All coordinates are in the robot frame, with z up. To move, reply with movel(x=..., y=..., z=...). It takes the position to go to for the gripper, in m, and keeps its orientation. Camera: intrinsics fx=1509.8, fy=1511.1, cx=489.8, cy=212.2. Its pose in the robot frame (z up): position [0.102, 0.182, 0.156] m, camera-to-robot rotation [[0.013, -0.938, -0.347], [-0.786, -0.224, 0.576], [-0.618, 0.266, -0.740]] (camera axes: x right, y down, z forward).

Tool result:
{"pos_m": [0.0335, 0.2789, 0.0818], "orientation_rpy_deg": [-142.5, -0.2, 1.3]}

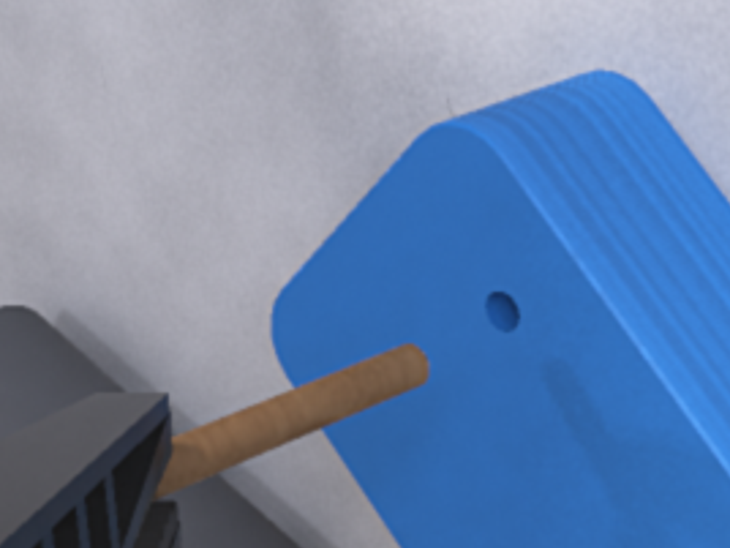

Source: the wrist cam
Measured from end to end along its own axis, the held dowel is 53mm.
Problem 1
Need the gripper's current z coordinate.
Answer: 0.0818
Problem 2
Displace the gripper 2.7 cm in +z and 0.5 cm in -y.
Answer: movel(x=0.0335, y=0.2739, z=0.1088)
